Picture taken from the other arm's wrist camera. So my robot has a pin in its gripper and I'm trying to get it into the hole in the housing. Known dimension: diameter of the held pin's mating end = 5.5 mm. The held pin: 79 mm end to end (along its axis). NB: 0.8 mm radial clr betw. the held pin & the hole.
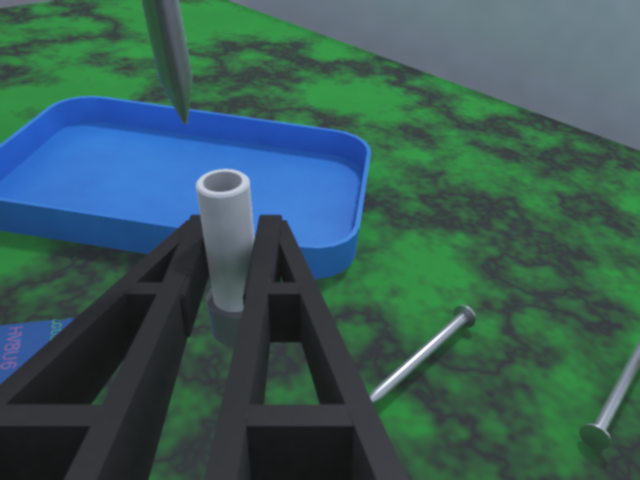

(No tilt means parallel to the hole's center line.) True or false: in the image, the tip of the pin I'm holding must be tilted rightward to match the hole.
False
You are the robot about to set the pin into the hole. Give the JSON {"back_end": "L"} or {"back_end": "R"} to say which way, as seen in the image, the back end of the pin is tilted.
{"back_end": "L"}
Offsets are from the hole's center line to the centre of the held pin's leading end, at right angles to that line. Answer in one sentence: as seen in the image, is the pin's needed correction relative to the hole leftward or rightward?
Its needed correction is rightward.
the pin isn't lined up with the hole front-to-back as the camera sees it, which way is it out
back, away from the camera
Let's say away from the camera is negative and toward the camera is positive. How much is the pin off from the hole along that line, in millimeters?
-1.8 mm
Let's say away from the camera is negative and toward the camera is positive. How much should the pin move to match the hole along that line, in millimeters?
+1.8 mm
